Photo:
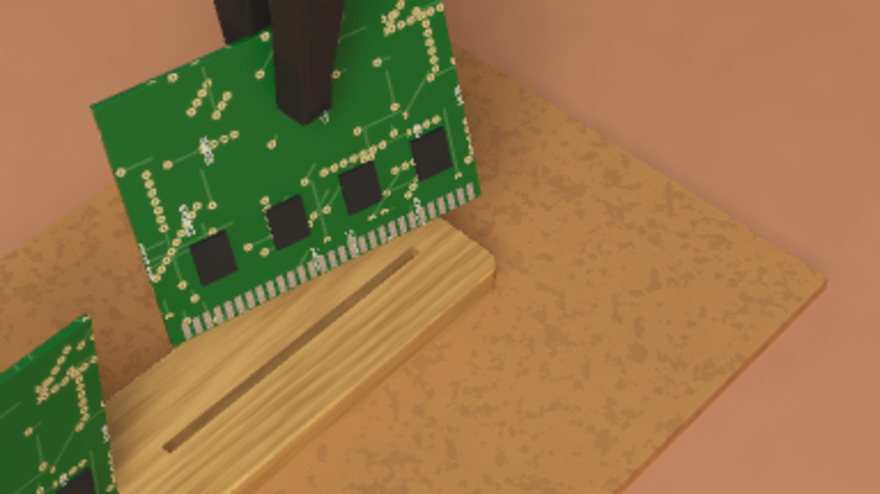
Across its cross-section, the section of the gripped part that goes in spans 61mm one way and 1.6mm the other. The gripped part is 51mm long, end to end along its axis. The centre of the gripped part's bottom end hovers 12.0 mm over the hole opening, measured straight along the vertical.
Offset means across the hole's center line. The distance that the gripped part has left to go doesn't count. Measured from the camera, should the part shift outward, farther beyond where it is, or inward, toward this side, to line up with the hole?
Inward
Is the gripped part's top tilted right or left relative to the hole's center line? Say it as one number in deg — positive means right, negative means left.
-11
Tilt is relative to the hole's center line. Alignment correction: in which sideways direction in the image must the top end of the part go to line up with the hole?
Right
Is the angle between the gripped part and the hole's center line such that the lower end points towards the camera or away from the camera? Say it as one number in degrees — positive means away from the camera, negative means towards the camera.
-9
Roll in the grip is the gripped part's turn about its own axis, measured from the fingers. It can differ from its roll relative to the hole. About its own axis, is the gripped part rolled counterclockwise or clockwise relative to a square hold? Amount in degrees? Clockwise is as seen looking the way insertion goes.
clockwise, 18 degrees
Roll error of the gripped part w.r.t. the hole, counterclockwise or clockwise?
clockwise
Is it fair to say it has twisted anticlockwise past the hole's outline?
No
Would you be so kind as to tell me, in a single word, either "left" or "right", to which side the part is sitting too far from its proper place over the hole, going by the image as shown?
right
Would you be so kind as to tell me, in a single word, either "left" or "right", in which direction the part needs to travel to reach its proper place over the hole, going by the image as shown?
left
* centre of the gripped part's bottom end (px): (330, 267)
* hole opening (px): (297, 344)
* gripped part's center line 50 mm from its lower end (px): (267, 34)
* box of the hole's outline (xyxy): [163, 247, 419, 452]
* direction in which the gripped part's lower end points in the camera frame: [0.16, 0.82, 0.56]
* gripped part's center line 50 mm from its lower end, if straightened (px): (326, 57)
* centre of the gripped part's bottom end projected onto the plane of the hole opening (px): (331, 311)
